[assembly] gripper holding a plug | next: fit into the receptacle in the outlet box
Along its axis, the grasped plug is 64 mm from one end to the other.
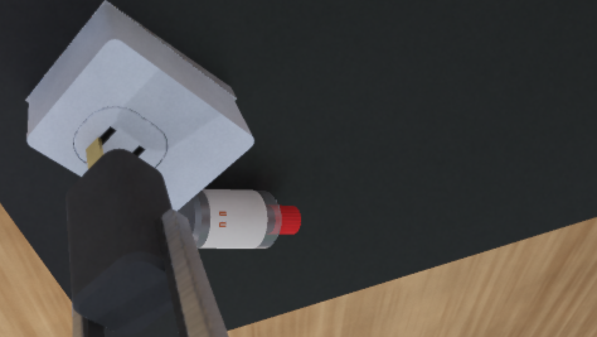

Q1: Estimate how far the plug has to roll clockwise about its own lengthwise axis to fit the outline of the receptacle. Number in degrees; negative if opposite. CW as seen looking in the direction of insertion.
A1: -1.1
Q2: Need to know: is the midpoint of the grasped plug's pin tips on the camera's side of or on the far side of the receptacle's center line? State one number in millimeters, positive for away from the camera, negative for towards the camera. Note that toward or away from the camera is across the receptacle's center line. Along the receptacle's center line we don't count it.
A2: 1.9
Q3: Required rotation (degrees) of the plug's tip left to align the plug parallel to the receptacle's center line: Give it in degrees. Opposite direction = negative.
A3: -0.9
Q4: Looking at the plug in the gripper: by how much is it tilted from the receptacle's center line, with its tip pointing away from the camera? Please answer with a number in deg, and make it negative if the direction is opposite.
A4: 0.3
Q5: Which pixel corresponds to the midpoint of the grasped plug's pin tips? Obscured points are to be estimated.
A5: (107, 153)
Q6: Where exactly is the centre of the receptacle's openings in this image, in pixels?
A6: (120, 145)
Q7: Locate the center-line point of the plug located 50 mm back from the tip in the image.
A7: (126, 259)
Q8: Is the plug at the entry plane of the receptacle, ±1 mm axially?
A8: Yes
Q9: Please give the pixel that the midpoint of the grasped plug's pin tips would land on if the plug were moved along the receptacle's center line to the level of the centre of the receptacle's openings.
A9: (107, 152)
